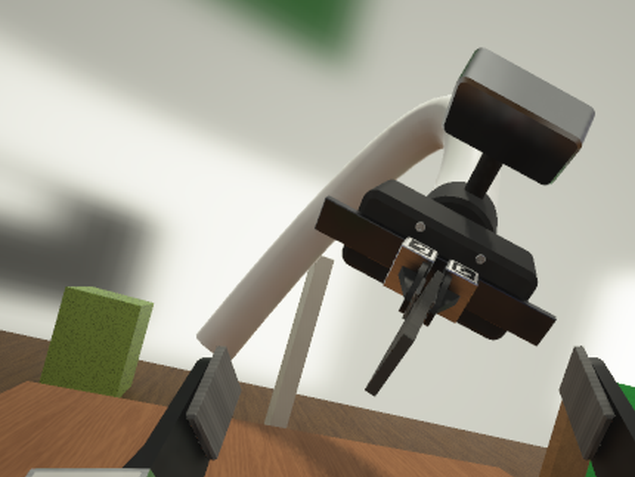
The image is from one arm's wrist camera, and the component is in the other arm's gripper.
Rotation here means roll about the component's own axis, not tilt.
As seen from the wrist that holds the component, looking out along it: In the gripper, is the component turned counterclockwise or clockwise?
Counterclockwise
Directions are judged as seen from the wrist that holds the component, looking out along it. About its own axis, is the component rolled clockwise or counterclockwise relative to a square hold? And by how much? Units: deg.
6° counterclockwise
